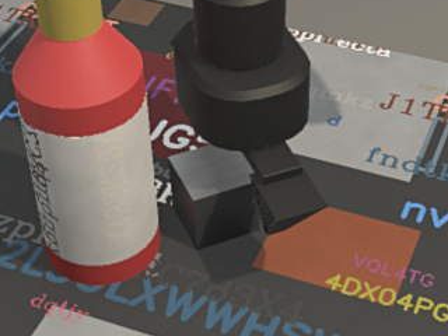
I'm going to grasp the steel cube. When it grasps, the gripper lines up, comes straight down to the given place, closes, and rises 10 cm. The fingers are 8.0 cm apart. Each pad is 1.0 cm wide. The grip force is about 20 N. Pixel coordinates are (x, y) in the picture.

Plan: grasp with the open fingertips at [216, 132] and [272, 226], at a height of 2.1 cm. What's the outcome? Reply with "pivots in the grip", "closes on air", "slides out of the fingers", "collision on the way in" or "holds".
holds
